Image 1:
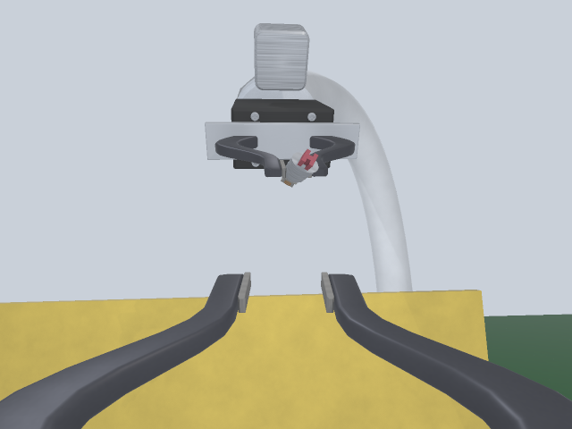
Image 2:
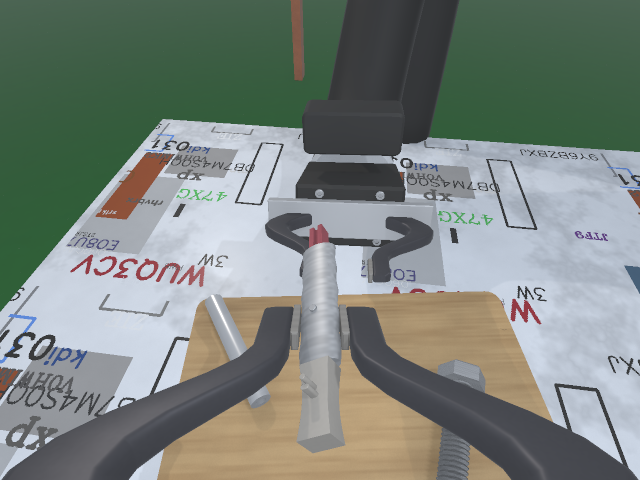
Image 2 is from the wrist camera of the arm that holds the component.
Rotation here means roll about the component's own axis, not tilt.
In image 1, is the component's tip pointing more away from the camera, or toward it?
toward
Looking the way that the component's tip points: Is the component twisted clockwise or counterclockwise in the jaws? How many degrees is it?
30° counterclockwise
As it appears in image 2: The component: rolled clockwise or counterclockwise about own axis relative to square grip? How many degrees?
30° counterclockwise
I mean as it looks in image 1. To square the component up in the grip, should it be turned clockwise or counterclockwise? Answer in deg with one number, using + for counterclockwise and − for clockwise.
30
